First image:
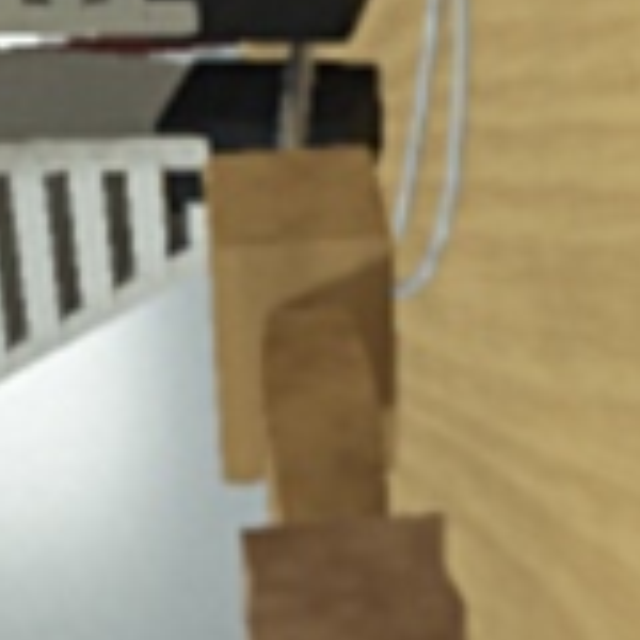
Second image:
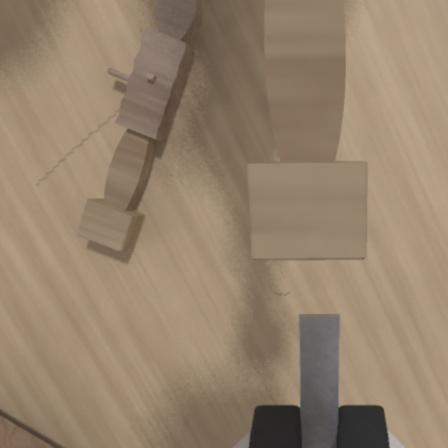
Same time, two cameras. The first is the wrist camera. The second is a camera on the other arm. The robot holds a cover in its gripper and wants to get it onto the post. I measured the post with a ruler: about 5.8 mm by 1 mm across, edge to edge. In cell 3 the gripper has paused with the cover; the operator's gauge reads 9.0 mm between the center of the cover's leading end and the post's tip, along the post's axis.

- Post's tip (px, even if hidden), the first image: (284, 209)
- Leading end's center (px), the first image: (291, 261)
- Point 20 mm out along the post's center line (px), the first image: (264, 381)
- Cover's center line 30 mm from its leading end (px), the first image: (335, 569)
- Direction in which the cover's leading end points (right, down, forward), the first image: [-0.13, -0.39, 0.91]
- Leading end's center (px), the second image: (310, 251)
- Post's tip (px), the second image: (319, 315)
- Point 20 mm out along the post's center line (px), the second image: (319, 170)
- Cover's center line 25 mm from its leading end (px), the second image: (306, 49)
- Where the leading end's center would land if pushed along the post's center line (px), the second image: (310, 312)
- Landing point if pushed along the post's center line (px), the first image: (299, 191)
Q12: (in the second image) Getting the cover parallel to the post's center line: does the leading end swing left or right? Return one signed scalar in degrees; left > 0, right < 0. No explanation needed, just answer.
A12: 0.8
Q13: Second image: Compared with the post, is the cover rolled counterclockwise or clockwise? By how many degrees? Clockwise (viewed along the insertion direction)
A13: Clockwise, 1.1°
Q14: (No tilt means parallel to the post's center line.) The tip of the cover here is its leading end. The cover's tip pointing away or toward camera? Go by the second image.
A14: toward
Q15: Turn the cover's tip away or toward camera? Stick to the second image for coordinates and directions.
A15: away
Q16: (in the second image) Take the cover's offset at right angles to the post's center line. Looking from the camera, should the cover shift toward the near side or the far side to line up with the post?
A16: Near side
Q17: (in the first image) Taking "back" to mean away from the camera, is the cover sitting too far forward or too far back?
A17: too far forward
